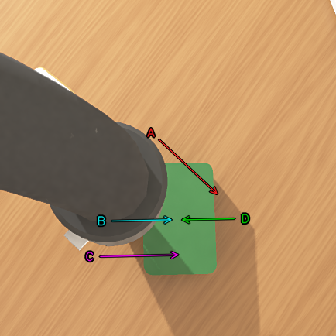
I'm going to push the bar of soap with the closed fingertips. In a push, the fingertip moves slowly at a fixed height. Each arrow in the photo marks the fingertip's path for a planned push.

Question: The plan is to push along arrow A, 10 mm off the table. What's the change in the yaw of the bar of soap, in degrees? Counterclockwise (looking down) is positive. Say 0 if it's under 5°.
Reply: -32
